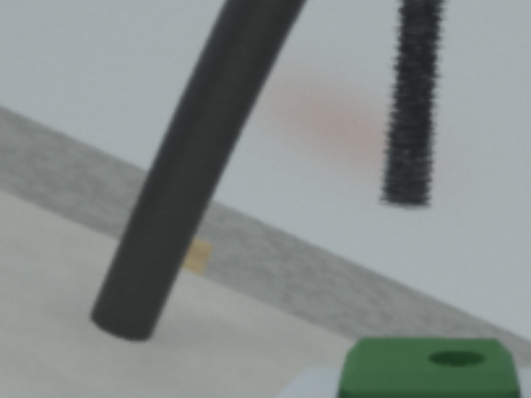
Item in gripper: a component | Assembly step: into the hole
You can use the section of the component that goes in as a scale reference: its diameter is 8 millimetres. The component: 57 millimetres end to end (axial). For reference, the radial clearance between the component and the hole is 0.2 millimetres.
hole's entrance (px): (457, 358)
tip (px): (404, 205)
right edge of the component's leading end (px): (431, 207)
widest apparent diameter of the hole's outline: 59 px
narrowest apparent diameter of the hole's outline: 16 px
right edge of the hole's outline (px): (486, 358)
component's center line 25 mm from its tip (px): (420, 23)
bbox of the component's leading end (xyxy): [377, 201, 431, 209]
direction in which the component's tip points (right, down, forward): [-0.10, 0.96, 0.25]
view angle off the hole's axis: 74 degrees
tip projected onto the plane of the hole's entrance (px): (404, 350)
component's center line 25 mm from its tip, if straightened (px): (404, 22)
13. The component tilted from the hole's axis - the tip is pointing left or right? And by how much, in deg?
left, 5 degrees
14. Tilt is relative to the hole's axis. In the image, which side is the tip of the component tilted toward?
Left
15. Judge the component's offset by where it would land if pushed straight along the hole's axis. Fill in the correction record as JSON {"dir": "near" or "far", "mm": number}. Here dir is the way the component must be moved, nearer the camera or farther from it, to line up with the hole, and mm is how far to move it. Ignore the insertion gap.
{"dir": "near", "mm": 4}
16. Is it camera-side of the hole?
No.
